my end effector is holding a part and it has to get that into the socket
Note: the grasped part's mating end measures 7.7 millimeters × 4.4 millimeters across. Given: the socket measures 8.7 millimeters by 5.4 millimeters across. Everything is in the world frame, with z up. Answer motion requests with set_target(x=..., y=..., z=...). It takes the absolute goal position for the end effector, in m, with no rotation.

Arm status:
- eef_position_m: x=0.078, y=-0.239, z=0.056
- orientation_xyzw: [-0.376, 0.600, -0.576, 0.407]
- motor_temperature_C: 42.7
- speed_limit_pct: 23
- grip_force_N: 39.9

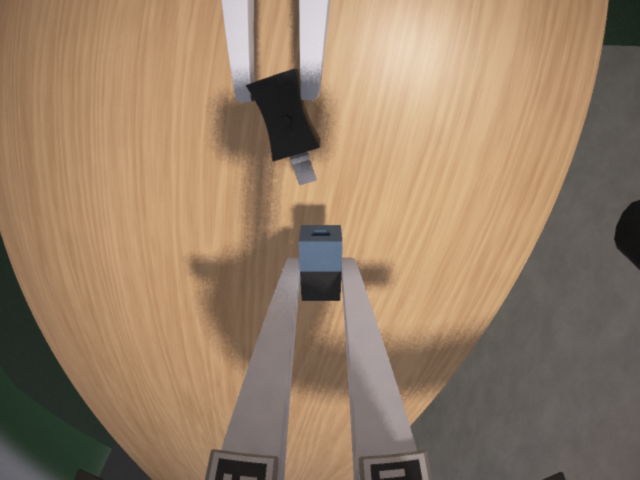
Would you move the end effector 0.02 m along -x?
set_target(x=0.058, y=-0.239, z=0.056)
